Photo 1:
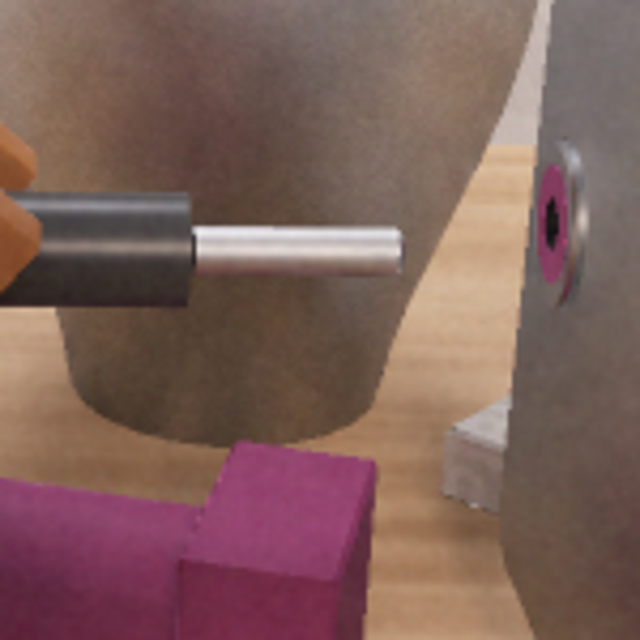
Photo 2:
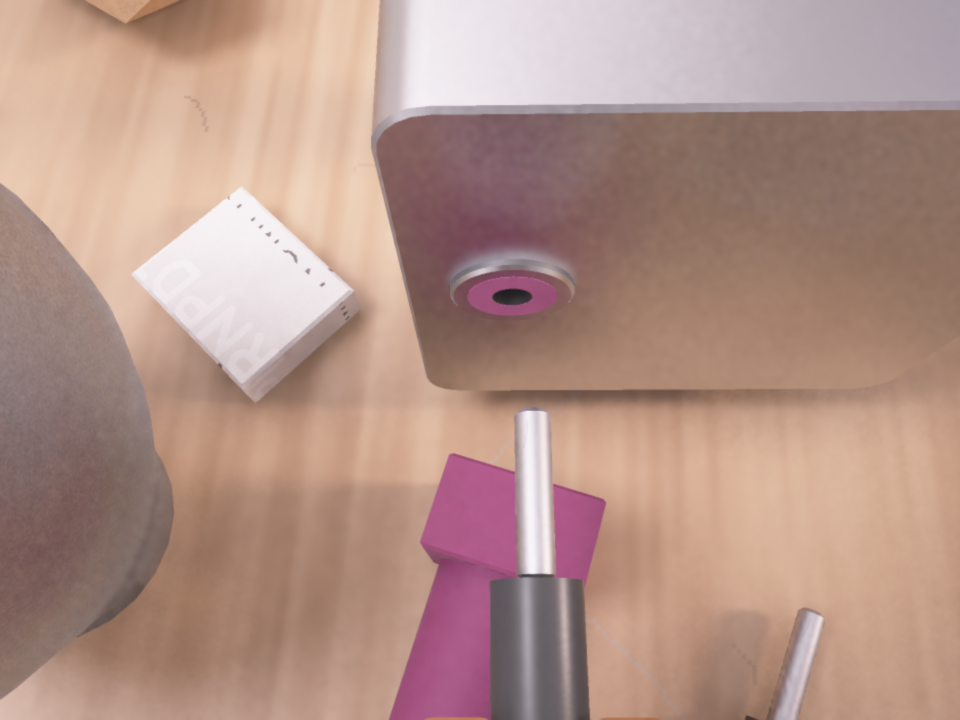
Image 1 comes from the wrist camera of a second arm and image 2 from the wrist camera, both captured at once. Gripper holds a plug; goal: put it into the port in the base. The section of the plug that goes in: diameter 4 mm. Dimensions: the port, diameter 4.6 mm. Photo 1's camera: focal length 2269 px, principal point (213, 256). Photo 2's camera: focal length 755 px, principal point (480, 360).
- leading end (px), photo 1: (402, 252)
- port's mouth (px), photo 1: (552, 224)
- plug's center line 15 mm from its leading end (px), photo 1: (222, 251)
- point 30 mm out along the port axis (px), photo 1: (196, 220)
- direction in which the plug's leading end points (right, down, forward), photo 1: [0.99, 0.01, 0.10]
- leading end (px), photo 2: (532, 410)
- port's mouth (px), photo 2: (512, 297)
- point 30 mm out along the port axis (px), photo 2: (516, 570)
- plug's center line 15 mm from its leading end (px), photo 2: (535, 550)
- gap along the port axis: 12.9 mm
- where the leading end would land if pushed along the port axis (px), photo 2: (529, 303)
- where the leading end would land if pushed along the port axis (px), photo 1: (555, 254)
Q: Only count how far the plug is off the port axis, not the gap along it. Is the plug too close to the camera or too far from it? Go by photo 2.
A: Too far
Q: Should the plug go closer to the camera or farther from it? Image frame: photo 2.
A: Closer
